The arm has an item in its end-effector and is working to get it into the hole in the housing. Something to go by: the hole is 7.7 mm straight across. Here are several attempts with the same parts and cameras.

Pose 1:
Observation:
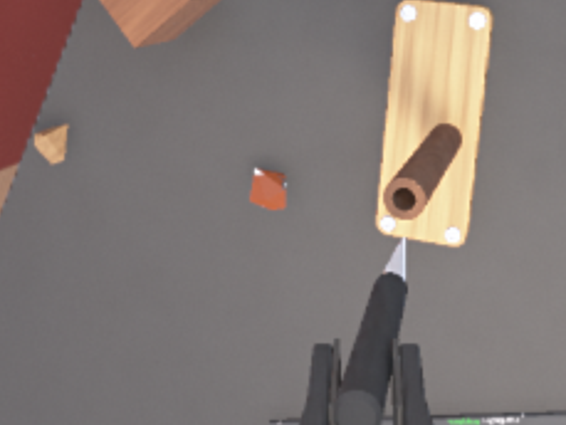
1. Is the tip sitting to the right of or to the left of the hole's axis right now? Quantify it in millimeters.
0 mm

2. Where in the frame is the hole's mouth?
(404, 199)

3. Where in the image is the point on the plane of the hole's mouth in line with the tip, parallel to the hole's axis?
(405, 236)

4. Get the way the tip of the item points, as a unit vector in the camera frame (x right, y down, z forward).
[0.12, -0.08, 0.99]

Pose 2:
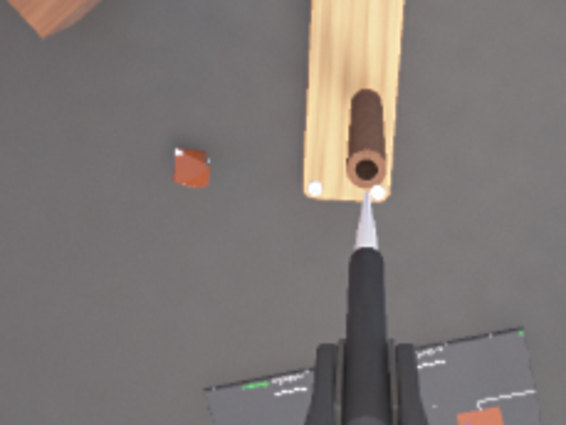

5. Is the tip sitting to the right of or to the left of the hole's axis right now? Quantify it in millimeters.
0 mm

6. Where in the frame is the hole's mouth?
(366, 169)

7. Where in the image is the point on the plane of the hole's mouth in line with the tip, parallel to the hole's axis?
(366, 169)

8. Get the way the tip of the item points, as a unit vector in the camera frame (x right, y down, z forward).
[0.00, -0.25, 0.97]

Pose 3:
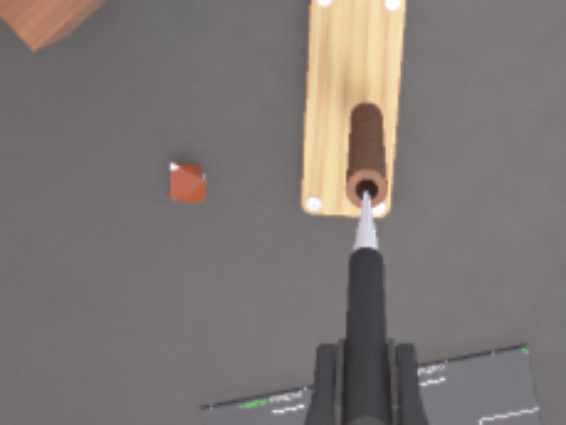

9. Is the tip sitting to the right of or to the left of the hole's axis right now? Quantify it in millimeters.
0 mm

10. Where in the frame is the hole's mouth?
(366, 189)

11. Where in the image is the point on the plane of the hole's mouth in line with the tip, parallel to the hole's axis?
(366, 180)

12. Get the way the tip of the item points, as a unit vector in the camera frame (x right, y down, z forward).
[0.00, -0.25, 0.97]
